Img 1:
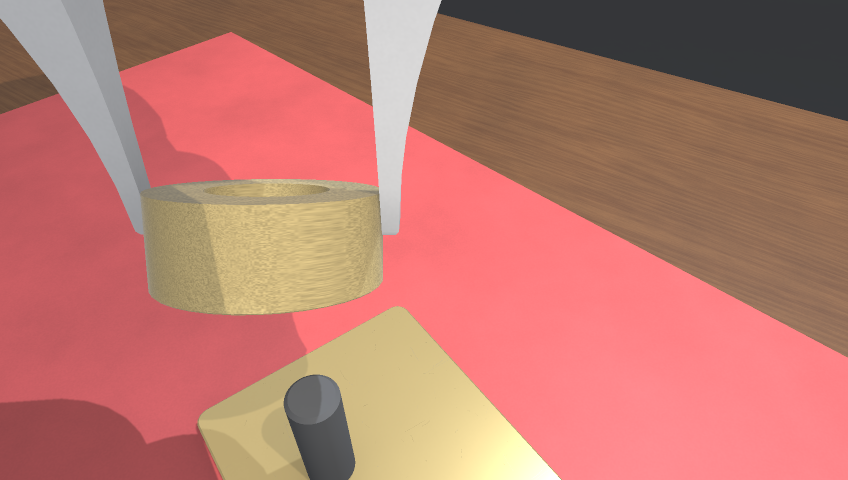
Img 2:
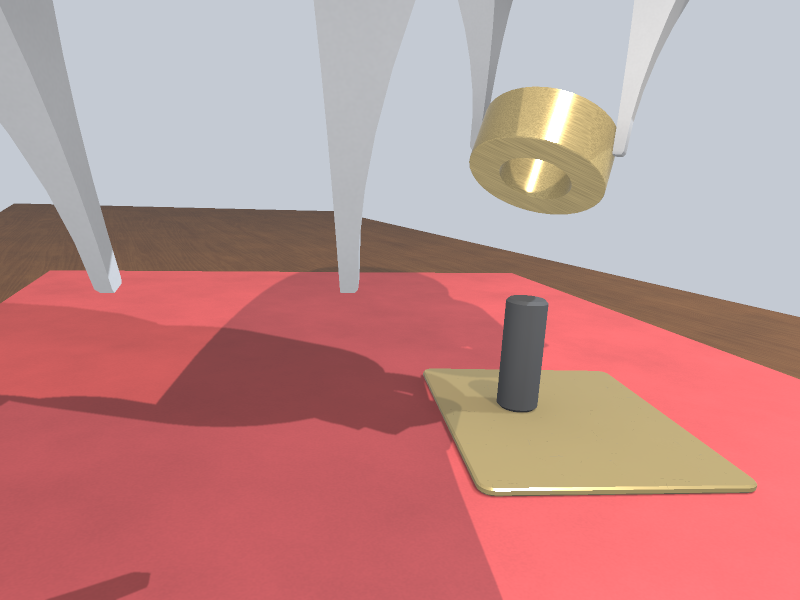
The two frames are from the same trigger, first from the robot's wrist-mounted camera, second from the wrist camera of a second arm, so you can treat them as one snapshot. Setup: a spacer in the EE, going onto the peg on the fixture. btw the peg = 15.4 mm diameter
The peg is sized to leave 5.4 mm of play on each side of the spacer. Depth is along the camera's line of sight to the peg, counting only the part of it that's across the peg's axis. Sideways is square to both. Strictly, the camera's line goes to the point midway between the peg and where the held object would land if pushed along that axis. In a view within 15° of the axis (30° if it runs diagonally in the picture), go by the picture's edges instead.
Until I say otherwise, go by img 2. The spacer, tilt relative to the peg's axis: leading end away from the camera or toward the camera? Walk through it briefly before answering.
If it were straight, the spacer would be seen about 90° from end-on
It's seen about 120° from end-on
Its upper end leans 120 - 90 = 30° away from the camera, so its leading end points toward the camera
Answer: Toward
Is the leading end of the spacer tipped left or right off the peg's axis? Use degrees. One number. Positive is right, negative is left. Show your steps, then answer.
Leading end at [534, 179]
20 mm back along its center line: [549, 133]
If it were straight, that would be at [540, 121]
The difference has a component of 10.1 px right
At about 2.83 px/mm, that's 10.1 / 2.83 = 3.6 mm
Its upper end leans asin(3.6 / 20) = 10° that way, so its leading end points left
Answer: -10
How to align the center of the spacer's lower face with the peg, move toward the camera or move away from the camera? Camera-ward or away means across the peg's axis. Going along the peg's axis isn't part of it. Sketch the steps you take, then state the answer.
Img 2: leading end at [534, 179], peg at [527, 298]
Img 1: leading end at [271, 279], peg at [311, 396]
Let g be the gap along the axis, d the offset away from img 2's camera, and s the offset to the right in img 2
s ≈ -1.7 mm
In img 2 it looks 43.0 mm out along the axis: 0.98 g + 0.19 d = 43.0
In img 1 it looks 27.0 mm out along the axis: 0.55 g + 0.83 d - 0.07 s = 27.0
Solving: g = 43.1 mm, d = 3.8 mm
Answer: Toward
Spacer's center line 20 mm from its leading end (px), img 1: [268, 190]
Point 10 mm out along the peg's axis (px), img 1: [305, 375]
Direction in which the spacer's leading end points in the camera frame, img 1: [-0.02, 0.98, 0.20]
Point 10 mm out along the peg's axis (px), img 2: [530, 271]
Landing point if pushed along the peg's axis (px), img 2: [523, 296]
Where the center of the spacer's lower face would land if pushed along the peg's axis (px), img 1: [303, 385]
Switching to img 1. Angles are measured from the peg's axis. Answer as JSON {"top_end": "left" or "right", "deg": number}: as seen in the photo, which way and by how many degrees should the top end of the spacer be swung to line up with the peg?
{"top_end": "left", "deg": 13}
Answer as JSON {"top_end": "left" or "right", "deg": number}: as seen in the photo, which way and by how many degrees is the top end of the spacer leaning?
{"top_end": "right", "deg": 13}
